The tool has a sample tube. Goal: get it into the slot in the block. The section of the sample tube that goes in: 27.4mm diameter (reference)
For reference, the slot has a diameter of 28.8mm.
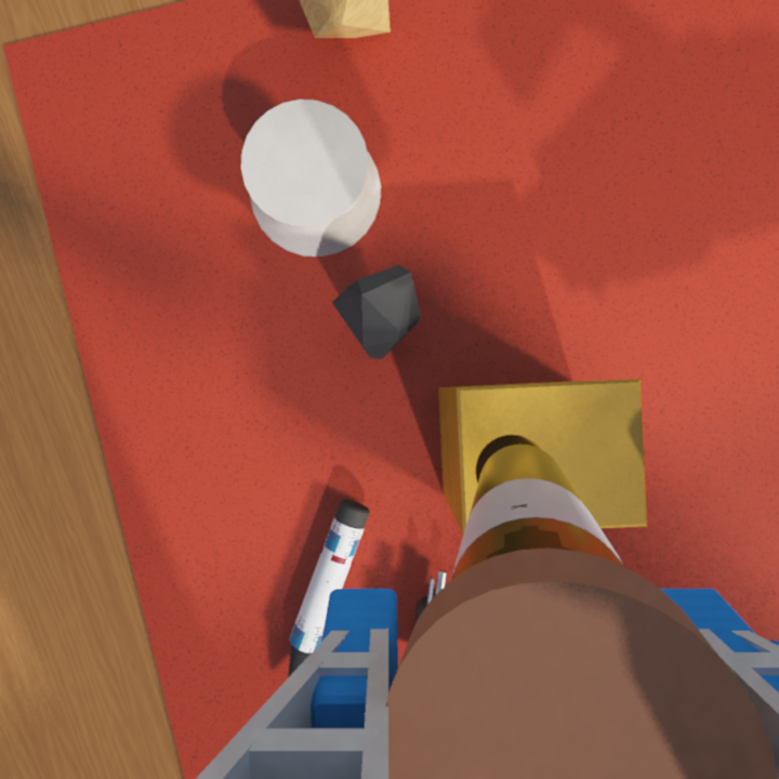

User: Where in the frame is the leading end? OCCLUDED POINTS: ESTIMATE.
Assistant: (521, 485)
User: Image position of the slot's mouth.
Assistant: (511, 471)
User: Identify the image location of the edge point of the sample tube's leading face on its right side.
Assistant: (560, 486)
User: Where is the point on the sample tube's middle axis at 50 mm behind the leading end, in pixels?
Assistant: (527, 523)
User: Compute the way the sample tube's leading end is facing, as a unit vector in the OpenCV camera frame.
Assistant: [0.21, -0.01, 0.98]
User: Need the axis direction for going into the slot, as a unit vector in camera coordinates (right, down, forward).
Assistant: [0.00, 0.00, 1.00]
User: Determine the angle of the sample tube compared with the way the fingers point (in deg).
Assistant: 20°
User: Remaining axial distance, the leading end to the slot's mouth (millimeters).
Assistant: 34.0 mm
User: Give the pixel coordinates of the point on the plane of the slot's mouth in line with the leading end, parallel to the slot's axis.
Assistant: (500, 469)
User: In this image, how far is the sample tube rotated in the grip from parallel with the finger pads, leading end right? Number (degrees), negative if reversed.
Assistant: +12
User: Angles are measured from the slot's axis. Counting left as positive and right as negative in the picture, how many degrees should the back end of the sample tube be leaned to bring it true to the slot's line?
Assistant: -12°
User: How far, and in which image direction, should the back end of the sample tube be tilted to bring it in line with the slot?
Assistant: 12° to the right
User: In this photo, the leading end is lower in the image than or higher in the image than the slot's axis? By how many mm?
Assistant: higher, 0.5 mm
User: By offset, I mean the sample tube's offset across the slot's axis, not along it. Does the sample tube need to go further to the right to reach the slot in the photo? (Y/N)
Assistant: Y
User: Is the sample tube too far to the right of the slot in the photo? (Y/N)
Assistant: N
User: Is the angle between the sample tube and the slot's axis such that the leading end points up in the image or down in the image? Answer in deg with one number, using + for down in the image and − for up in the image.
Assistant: 0
